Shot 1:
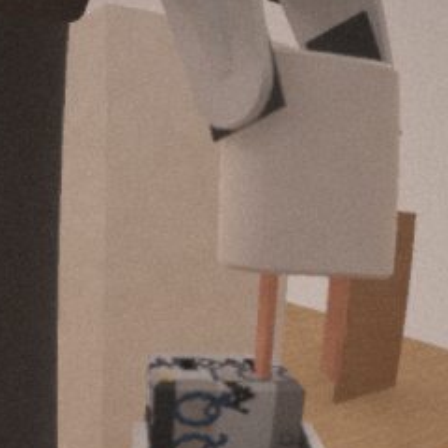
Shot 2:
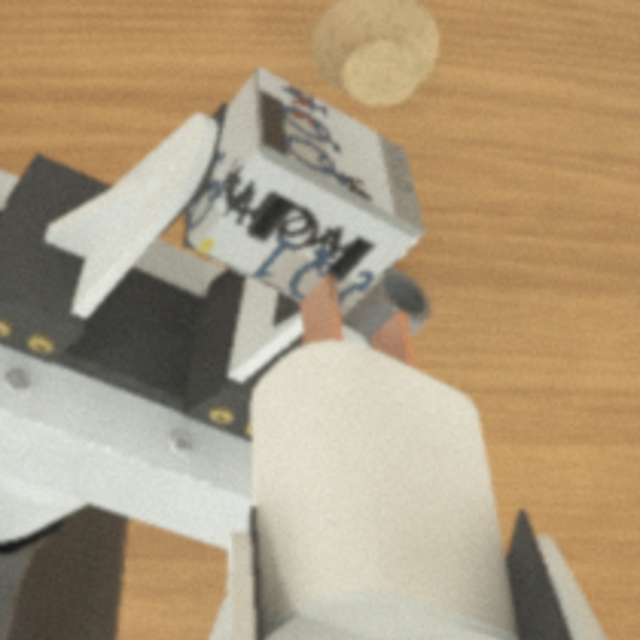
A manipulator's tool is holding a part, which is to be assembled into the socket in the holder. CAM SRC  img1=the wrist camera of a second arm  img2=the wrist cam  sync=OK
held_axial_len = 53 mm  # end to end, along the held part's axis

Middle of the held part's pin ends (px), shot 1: [296, 375]
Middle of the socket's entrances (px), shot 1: [222, 364]
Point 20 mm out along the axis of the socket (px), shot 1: [228, 254]
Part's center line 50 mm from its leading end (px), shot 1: [310, 83]
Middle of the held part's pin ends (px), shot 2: [354, 306]
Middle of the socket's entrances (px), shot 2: [311, 239]
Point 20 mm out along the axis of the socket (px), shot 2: [322, 348]
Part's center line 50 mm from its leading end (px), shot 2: [389, 627]
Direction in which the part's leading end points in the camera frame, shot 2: [0.03, -0.78, 0.62]
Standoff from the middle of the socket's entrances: 0.2 mm
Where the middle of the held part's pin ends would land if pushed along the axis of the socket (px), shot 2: [354, 306]
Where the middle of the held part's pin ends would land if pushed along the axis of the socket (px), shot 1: [295, 376]
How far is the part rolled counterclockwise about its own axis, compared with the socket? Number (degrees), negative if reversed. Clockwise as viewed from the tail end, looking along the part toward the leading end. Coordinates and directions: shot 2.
0
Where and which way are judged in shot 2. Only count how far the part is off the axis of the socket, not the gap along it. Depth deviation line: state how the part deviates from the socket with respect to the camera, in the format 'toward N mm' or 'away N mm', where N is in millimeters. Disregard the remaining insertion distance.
away 13.1 mm
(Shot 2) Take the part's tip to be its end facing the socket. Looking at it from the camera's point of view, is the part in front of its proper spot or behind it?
behind
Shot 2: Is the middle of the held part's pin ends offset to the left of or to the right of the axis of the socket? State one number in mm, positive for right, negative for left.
4.7
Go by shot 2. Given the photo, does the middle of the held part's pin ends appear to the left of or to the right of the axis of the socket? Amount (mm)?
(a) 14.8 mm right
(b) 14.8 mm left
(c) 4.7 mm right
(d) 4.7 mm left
c
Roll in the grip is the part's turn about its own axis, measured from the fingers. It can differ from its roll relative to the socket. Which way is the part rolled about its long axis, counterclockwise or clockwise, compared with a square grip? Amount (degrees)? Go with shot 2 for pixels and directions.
Clockwise, 31 degrees
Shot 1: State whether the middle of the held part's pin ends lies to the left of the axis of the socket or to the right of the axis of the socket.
Right
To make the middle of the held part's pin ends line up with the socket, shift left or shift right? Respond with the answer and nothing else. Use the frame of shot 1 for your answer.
Left
